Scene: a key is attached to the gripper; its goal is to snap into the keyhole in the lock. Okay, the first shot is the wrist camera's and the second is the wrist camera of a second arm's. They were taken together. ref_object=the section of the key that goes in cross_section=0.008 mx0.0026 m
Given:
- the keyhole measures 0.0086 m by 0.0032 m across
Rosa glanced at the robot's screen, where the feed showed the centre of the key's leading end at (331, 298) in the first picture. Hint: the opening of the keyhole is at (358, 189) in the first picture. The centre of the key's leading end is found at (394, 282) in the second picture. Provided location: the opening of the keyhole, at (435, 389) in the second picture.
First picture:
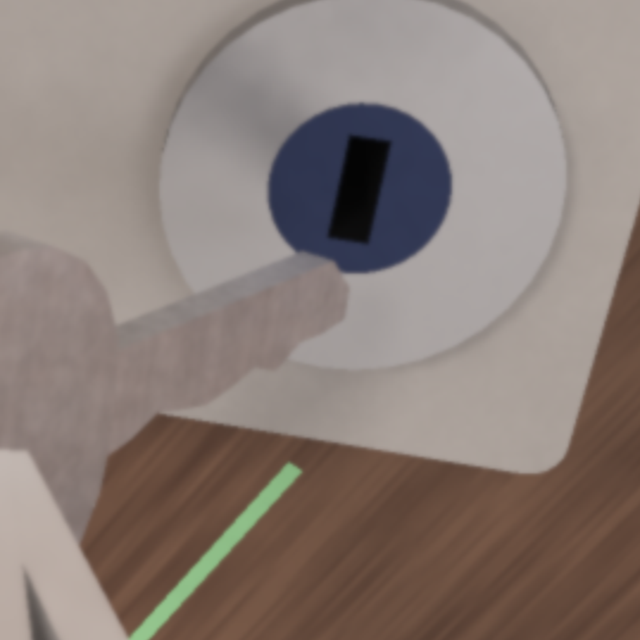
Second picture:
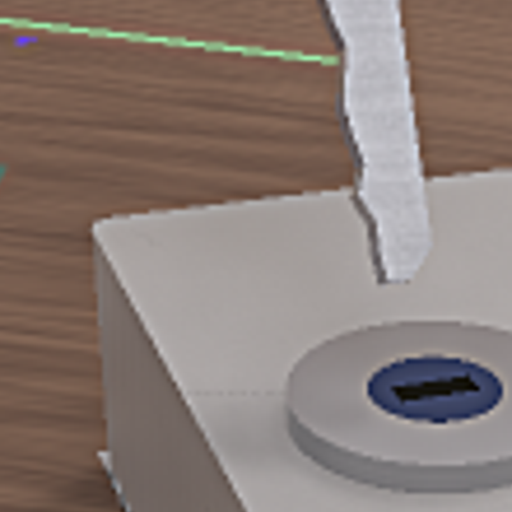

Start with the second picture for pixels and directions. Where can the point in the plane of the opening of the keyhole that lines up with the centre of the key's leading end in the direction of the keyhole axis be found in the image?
(393, 389)
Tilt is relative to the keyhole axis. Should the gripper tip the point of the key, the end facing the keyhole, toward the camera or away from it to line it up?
Away from it
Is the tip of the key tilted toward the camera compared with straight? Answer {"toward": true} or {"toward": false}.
{"toward": true}
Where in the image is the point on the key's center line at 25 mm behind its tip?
(358, 28)
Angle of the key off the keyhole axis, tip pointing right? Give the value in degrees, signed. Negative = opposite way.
9.1
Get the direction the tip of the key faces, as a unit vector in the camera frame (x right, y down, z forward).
[0.14, 0.99, 0.07]
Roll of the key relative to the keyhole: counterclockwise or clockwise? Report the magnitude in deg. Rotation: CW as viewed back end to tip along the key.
Counterclockwise, 4.0 degrees
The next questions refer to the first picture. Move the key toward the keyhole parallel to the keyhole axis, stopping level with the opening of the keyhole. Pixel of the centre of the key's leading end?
(332, 236)
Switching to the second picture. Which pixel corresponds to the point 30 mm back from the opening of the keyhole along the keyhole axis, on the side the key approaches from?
(441, 108)
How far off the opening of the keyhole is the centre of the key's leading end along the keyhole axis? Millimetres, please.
11.9 mm
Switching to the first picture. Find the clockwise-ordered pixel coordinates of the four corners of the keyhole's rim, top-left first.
(349, 134), (391, 140), (368, 244), (326, 237)
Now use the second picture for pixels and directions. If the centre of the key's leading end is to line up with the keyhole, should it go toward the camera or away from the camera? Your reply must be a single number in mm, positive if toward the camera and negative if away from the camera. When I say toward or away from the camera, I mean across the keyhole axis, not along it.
-0.2
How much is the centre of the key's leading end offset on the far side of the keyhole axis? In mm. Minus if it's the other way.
-0.2
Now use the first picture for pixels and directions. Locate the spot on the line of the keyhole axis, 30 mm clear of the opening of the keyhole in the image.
(362, 356)
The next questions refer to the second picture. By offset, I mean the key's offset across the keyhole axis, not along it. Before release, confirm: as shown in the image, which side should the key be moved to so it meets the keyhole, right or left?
Right
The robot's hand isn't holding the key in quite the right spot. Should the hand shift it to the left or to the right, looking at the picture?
It should shift it to the right.
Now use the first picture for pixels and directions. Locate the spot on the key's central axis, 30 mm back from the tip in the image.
(81, 407)
